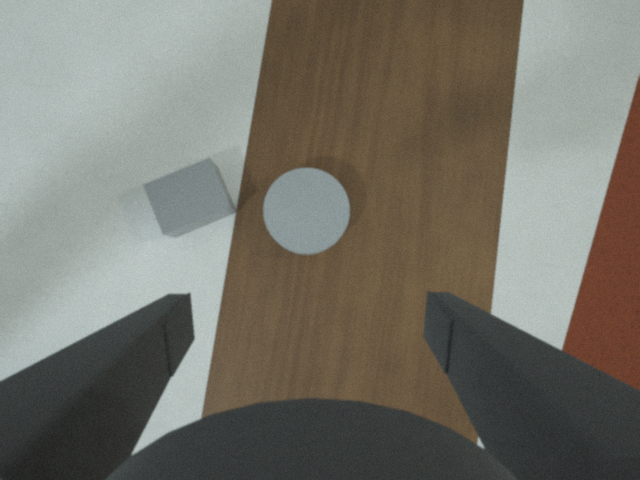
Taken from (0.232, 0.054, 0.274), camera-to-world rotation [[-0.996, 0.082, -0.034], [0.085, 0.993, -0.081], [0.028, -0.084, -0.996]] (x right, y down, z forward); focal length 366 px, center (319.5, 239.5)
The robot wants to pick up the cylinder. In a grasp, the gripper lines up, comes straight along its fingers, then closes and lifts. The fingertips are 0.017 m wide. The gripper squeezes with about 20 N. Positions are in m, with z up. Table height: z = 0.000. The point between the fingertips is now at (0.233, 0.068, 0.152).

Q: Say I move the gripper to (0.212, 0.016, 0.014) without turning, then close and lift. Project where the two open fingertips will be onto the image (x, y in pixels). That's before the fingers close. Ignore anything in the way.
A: (279, 216) and (384, 216)

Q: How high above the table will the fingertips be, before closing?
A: 0.014 m

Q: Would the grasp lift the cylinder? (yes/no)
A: no

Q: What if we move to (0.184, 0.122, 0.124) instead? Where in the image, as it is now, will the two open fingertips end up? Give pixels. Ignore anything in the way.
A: (348, 433) and (538, 430)

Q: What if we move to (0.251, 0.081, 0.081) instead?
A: (203, 326) and (350, 325)

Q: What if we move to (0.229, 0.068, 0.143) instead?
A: (213, 311) and (428, 310)
